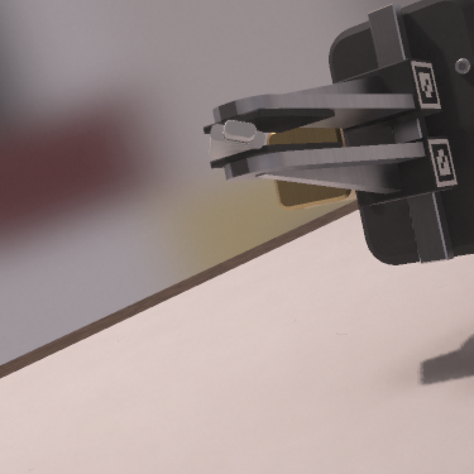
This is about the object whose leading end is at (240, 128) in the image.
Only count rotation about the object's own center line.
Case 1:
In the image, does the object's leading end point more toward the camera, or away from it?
toward

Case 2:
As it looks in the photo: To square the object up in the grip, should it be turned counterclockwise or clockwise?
counterclockwise

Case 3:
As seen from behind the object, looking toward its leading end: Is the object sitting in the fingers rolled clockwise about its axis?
no
